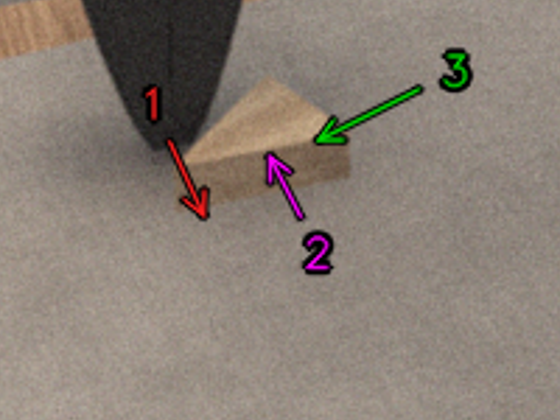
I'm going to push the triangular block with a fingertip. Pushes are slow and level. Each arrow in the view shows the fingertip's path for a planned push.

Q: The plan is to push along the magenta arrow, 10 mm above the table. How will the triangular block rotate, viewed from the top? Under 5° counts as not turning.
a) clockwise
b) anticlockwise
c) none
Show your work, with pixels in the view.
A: The push goes from (301, 217) to (270, 157).
In the view, it goes mostly up.
The center of mass is at (264, 146).
The push's line passes through the center of mass.
Pushing up, through the center of mass, slides it with almost no turn.
Answer: c
